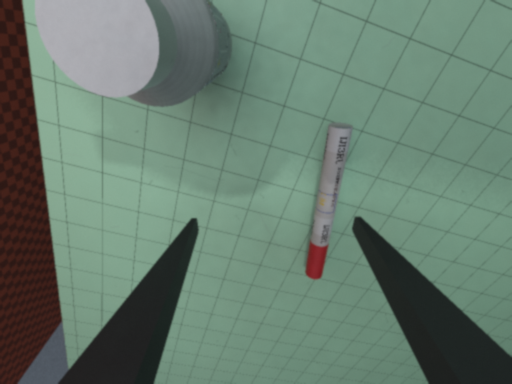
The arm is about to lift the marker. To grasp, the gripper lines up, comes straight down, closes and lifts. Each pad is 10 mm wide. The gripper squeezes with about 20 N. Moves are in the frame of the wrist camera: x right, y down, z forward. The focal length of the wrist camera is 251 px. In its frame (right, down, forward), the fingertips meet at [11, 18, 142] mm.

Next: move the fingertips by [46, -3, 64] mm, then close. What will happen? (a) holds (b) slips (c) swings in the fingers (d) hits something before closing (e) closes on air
a
